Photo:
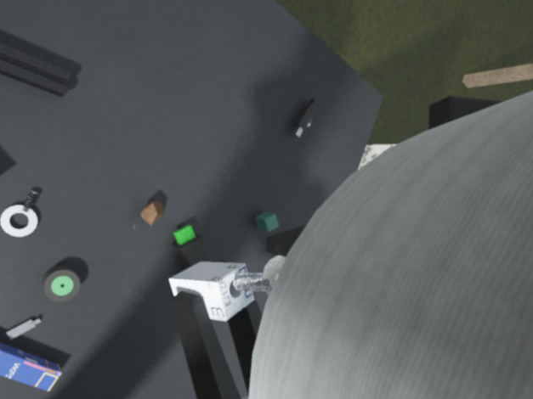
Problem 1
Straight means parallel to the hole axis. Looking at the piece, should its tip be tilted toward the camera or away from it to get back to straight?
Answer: away
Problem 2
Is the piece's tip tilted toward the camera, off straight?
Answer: Yes.
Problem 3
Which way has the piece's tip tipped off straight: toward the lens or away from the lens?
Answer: Toward the lens, by 9°.
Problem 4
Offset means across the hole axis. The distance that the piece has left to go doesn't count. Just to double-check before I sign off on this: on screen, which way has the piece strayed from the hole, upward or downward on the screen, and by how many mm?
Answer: Upward, 3 mm
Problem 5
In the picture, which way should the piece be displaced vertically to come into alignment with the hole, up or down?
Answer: Down
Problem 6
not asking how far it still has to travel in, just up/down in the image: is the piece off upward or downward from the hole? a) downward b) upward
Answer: b
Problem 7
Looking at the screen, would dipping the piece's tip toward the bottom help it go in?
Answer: No
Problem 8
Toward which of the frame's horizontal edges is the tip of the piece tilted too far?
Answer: Toward the bottom edge
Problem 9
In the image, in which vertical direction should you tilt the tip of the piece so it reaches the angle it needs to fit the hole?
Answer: Up
